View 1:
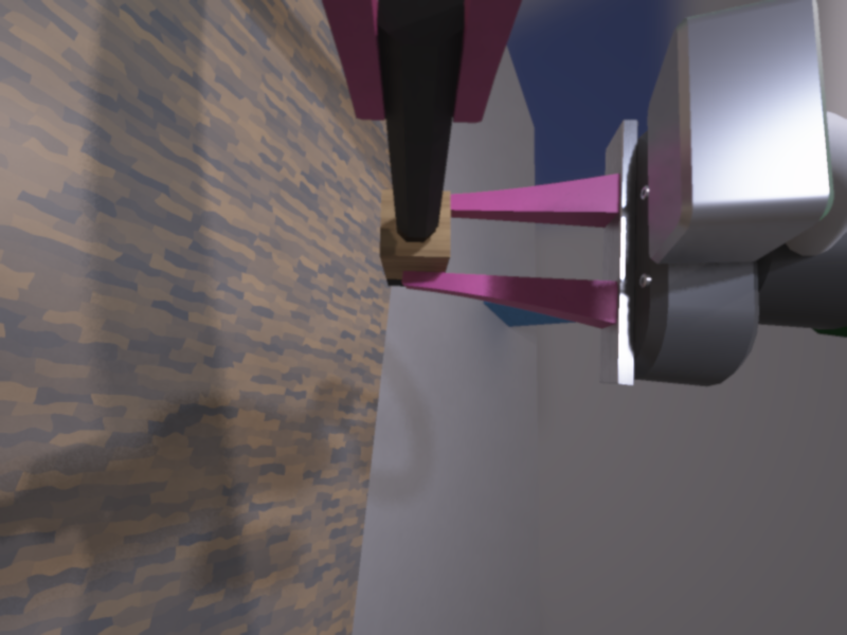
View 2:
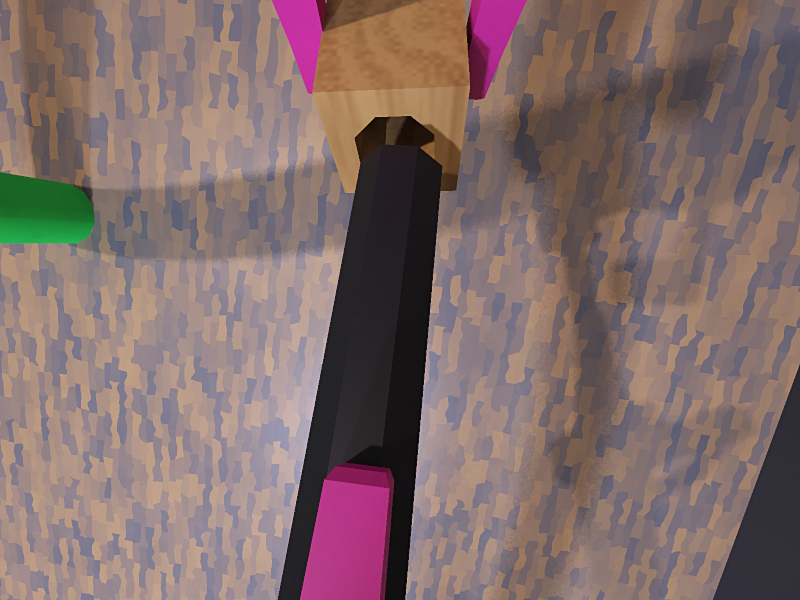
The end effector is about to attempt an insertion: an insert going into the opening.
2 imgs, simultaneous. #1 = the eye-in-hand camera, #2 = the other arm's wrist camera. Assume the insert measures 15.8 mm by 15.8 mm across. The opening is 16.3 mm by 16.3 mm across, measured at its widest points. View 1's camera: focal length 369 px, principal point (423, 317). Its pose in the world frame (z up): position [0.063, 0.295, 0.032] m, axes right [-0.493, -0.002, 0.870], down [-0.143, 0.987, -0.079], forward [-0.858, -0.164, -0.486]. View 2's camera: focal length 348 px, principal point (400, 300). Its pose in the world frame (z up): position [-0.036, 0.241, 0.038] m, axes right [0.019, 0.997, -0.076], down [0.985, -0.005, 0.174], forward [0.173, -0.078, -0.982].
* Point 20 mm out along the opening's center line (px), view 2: (393, 232)
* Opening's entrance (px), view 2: (395, 149)
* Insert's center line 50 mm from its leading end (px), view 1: (419, 111)
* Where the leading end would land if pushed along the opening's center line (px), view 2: (402, 146)
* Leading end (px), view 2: (401, 175)
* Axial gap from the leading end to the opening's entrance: 7 mm
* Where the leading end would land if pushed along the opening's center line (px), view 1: (417, 226)
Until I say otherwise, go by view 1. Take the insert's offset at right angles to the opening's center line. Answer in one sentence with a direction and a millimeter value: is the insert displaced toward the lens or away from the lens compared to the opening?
It is displaced 1 mm toward the lens.
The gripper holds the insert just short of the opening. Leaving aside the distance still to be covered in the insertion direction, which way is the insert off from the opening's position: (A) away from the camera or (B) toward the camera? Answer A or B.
B
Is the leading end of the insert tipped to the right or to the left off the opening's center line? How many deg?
0 deg
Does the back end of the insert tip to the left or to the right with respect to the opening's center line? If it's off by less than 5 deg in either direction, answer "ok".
ok
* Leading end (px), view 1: (417, 218)
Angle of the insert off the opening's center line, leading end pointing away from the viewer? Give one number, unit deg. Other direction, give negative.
-5
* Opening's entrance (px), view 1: (415, 222)
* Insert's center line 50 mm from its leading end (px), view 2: (365, 444)
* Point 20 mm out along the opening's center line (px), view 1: (415, 198)
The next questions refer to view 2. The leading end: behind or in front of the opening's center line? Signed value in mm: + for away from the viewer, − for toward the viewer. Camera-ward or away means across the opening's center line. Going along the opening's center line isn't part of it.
-1
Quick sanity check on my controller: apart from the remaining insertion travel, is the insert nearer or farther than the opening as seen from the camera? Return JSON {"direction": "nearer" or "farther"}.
{"direction": "nearer"}
